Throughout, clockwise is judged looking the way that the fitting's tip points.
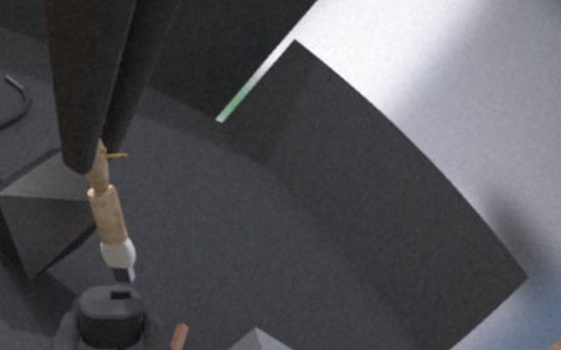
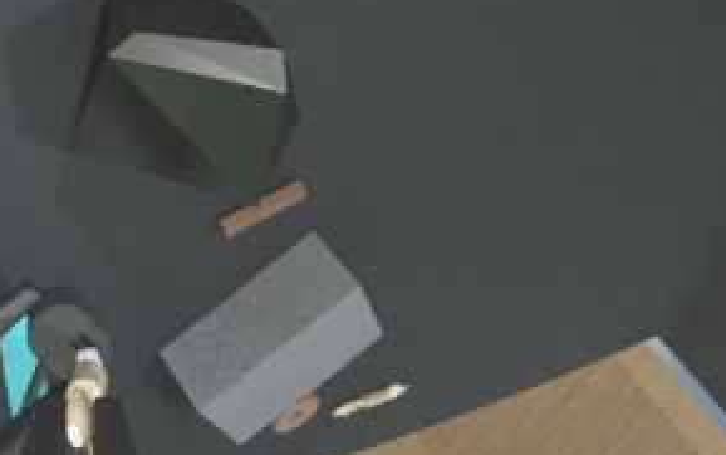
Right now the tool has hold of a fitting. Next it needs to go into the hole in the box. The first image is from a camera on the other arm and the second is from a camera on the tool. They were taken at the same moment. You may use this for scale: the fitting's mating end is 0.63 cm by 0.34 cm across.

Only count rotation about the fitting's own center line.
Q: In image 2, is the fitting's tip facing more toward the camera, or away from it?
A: away
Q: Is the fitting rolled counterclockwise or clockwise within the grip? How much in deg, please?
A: counterclockwise, 17°
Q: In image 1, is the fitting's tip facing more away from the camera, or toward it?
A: away
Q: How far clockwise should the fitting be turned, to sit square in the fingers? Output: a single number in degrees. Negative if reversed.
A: 17
